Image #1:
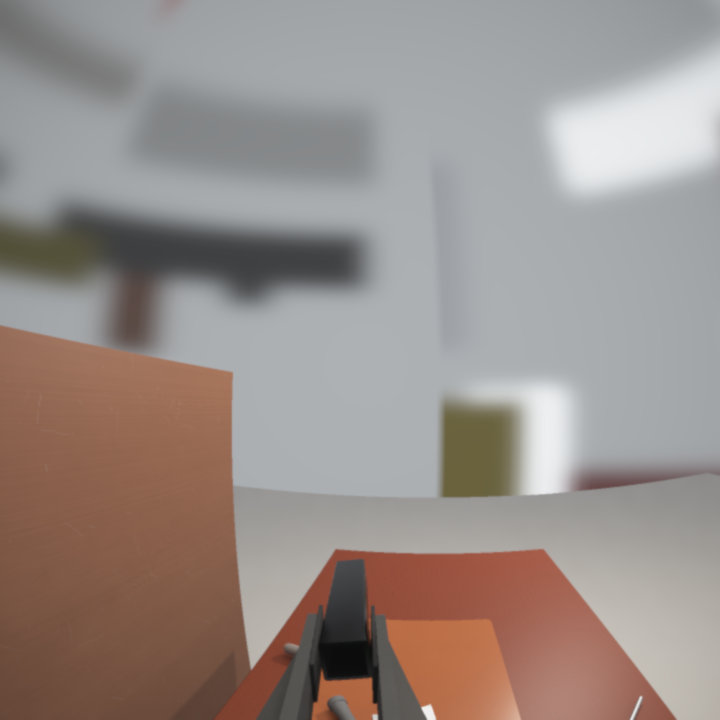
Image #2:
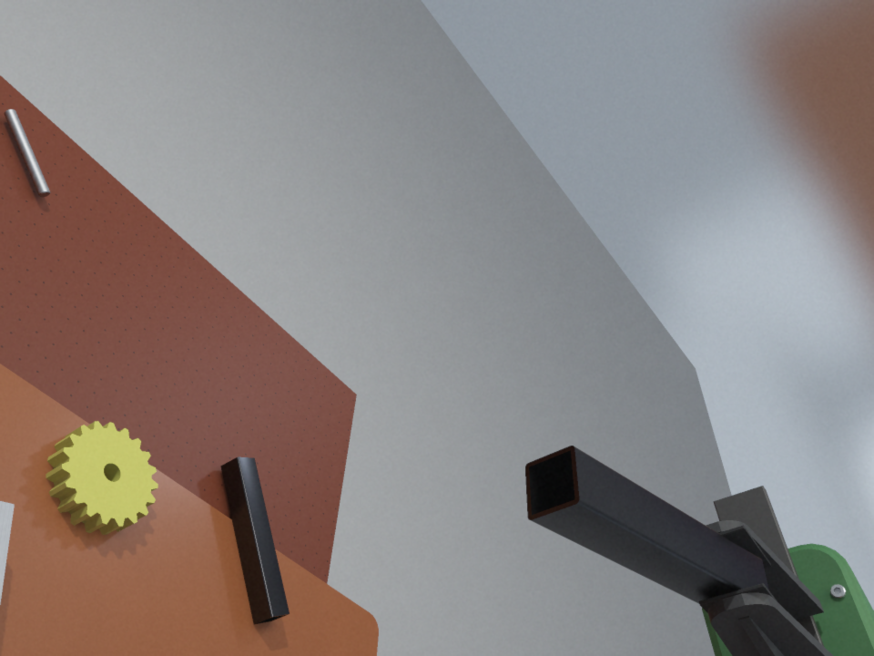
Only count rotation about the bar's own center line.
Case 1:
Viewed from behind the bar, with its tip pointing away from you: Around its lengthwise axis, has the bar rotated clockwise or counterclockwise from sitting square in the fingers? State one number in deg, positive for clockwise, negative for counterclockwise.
-7
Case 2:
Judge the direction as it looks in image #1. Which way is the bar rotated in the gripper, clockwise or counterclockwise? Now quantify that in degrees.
7 degrees counterclockwise
